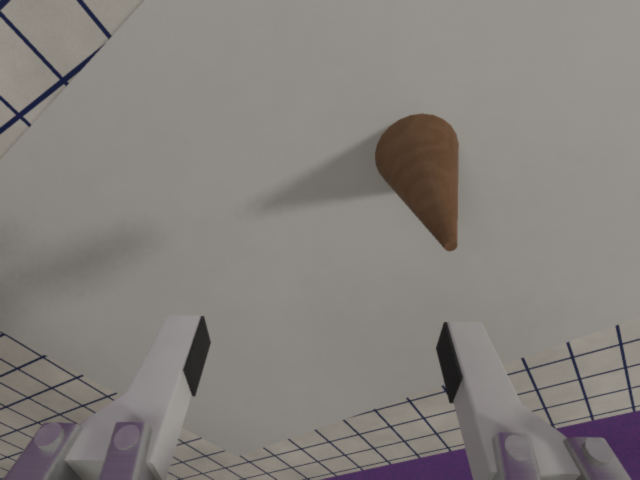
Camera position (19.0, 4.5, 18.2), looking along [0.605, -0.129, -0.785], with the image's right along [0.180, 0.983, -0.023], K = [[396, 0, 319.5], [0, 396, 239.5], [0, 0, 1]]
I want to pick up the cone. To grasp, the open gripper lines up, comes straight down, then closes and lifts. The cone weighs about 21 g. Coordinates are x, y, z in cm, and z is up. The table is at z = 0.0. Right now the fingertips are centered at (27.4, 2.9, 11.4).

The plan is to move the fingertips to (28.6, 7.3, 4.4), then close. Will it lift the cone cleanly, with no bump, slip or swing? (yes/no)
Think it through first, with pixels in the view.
Open fingertips: (362, 203) and (514, 206)
Their height above the table: 4.4 cm
Way in: clear.
The fingers overlap it by 2.8 cm from their tips.
Width at the pads: 1.8 cm
Once gripped, the pads press on it about 15° from head-on.
Weight: about 21 g
Center of mass: (423, 174), 0.1 cm horizontally from the middle of where it's gripped
The pads can hold that.
Answer: yes
